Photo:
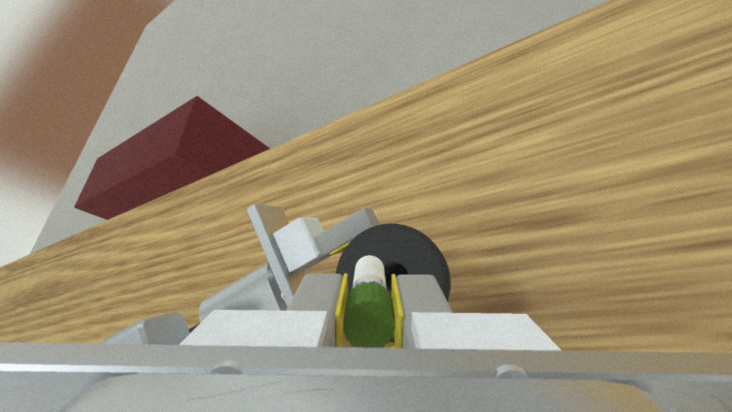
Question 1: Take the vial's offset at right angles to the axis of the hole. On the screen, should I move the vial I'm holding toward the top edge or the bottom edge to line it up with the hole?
bottom

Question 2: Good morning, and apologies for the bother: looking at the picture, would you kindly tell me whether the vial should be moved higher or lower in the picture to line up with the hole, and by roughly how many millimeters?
Lower, by 3 mm

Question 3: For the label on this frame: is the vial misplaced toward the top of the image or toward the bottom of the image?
Top

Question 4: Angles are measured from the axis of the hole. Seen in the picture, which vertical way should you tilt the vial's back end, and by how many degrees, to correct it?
Up, 19.3°

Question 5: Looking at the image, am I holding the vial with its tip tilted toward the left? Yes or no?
Yes

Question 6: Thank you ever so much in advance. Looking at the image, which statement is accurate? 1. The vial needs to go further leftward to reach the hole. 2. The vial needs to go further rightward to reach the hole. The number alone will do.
2
